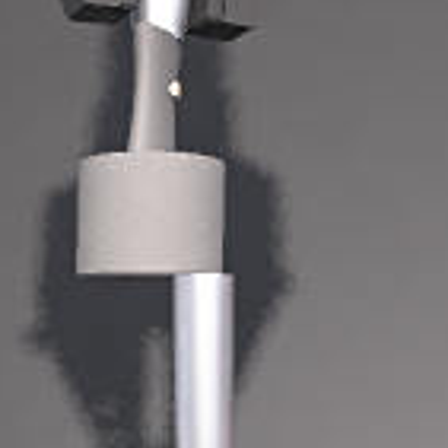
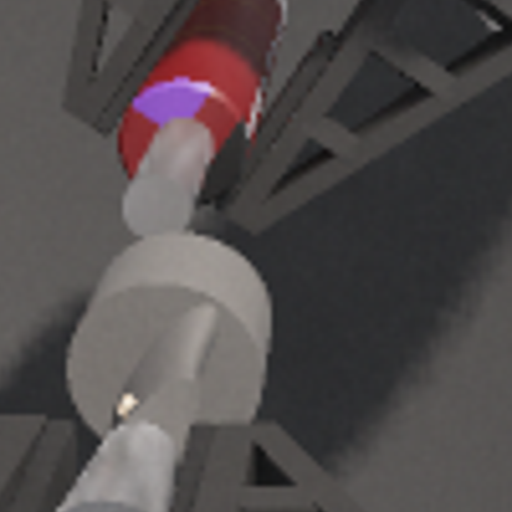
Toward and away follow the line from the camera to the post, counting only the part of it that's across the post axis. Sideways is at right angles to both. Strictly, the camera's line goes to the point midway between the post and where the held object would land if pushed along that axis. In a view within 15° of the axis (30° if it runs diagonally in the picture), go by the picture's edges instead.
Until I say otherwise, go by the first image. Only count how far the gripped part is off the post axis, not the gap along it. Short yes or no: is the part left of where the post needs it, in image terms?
Yes

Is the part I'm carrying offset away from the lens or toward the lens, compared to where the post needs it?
It's offset away from the lens.

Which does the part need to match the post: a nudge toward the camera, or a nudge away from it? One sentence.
It needs a nudge toward the camera.
